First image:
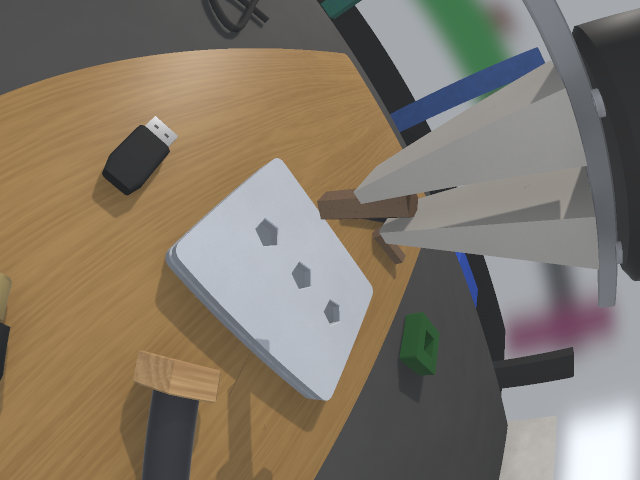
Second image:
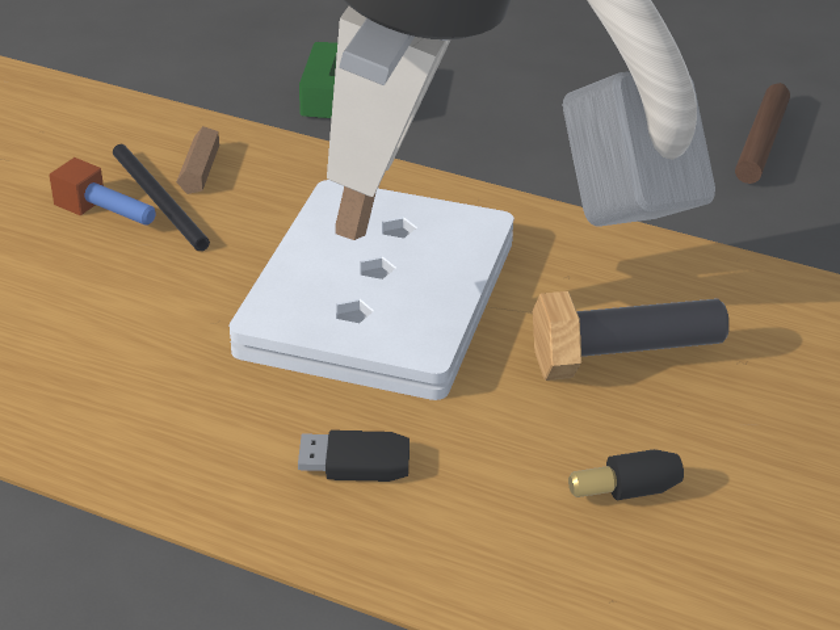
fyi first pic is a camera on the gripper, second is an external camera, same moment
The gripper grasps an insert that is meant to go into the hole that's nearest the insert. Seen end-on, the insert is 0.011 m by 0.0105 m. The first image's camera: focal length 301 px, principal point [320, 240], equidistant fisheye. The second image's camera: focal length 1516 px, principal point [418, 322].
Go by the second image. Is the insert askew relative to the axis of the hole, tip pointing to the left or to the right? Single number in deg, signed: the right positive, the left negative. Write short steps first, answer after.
Tip at [348, 232]
10 mm back along its center line: [355, 205]
If it were straight, that would be at [348, 207]
The difference has a component of 6.7 px to the right
At about 2.99 px/mm, that's 6.7 / 2.99 = 2.2 mm
Its tail end leans asin(2.2 / 10) = 13° that way, so its tip points to the left
Final answer: -13
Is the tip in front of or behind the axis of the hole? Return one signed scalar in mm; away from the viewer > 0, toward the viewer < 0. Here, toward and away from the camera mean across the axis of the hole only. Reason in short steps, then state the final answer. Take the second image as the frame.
The second image: tip at [348, 232], hole at [353, 311]
The first image: tip at [326, 206], hole at [268, 233]
Let g be the gap along the axis, d the offset away from the second image's camera, and s the offset to the right in the second image
s ≈ -1.1 mm
In the second image it looks 26.6 mm out along the axis: 0.78 g + 0.62 d = 26.6
In the first image it looks -0.2 mm across the axis (down is positive): 0.78 d + 0.62 s = -0.2
Solving: g = 33.6 mm, d = 0.6 mm
Final answer: 0.6
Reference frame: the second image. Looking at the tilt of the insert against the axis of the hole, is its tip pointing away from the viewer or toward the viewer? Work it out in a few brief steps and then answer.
If it were straight, the insert would be seen about 54° from end-on
It's seen about 65° from end-on
Its tail end leans 65 - 54 = 11° away from the viewer, so its tip points toward the viewer
Final answer: toward
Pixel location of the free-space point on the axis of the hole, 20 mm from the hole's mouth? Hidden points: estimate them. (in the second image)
[352, 265]
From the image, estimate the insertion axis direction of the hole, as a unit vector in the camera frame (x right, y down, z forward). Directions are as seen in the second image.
[-0.01, 0.78, 0.63]
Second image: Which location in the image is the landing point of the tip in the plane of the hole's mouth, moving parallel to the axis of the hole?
[350, 310]
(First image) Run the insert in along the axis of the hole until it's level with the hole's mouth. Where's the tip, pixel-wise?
[269, 232]
